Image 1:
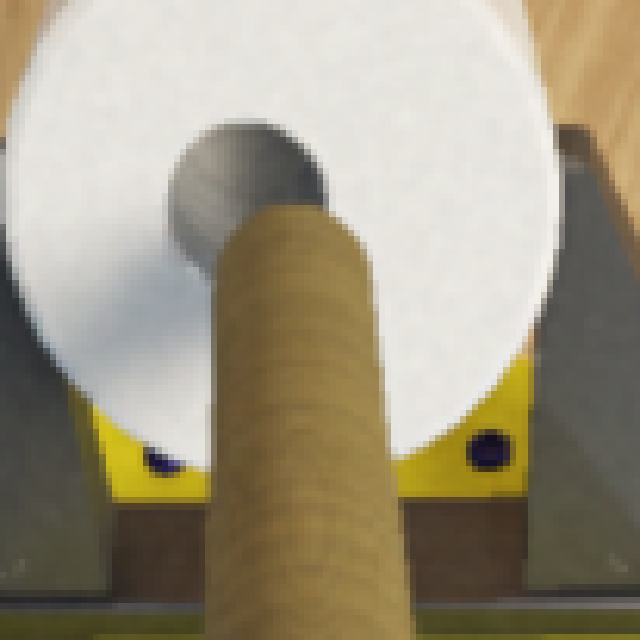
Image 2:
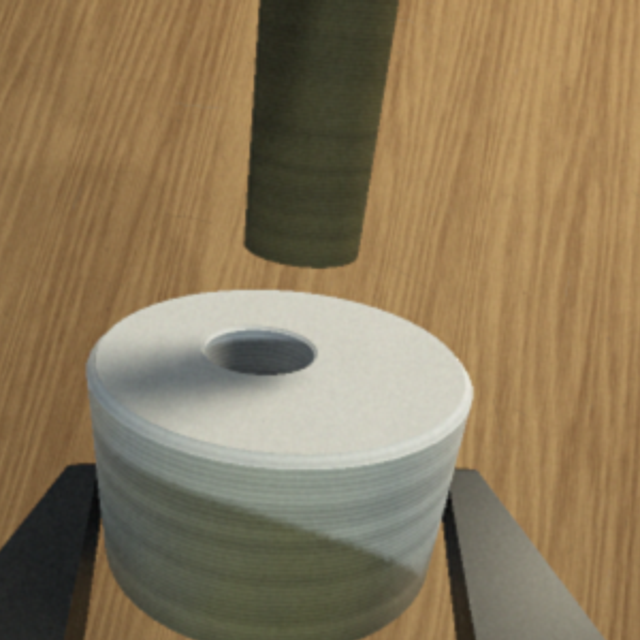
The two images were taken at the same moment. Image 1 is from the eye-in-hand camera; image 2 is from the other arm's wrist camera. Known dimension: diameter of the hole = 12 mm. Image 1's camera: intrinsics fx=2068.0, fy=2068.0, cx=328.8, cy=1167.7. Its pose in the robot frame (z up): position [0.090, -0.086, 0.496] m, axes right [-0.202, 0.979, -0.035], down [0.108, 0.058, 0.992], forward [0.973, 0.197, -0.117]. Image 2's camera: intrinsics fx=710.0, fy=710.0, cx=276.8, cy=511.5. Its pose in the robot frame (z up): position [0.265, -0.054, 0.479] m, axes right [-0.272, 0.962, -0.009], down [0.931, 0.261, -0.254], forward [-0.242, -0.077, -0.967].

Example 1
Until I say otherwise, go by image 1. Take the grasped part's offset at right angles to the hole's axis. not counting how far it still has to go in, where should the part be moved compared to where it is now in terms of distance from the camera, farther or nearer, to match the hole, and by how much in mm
nearer, 0.9 mm
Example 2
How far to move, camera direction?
0.9 mm toward the camera.
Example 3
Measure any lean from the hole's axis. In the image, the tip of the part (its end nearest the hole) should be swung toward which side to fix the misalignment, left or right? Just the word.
right
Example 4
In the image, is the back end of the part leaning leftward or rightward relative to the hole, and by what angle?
Rightward, 2°
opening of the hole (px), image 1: (247, 208)
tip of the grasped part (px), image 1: (293, 287)
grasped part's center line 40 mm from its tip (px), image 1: (305, 578)
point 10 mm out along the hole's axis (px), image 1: (243, 263)
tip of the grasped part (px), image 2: (301, 248)
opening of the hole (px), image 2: (259, 348)
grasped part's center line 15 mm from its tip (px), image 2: (321, 69)
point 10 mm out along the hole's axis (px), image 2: (264, 255)
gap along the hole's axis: 11.3 mm
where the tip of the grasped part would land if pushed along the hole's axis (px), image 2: (292, 355)
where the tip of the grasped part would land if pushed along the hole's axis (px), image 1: (295, 224)
